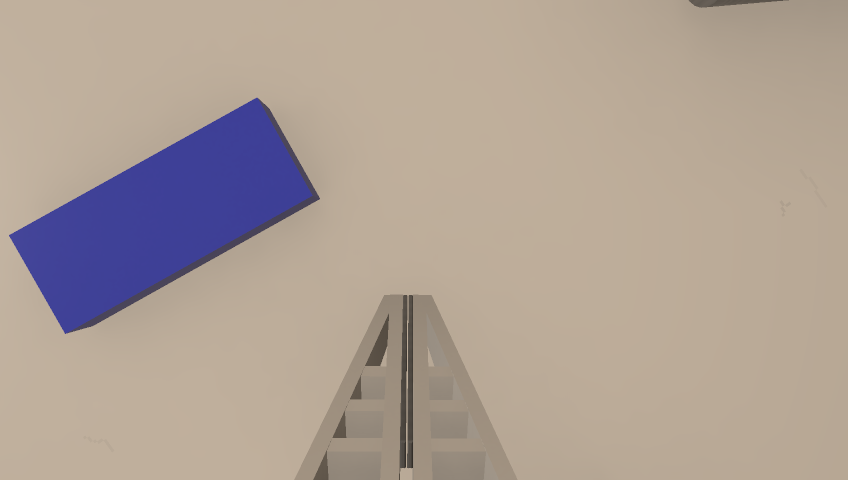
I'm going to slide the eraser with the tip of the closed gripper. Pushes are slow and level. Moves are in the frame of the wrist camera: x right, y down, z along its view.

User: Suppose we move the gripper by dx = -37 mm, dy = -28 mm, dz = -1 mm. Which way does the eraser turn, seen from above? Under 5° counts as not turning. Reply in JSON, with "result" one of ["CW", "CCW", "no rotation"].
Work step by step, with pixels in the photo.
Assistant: The push goes from [407, 306] to [218, 162].
In the photo, it goes mostly left.
The center of mass is at [171, 216].
The push's line passes above the center of mass.
Pushing left, above the center of mass, turns it counterclockwise.
Answer: {"result": "CCW"}

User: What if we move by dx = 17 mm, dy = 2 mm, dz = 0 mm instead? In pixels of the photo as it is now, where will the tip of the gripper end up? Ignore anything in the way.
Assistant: [493, 318]
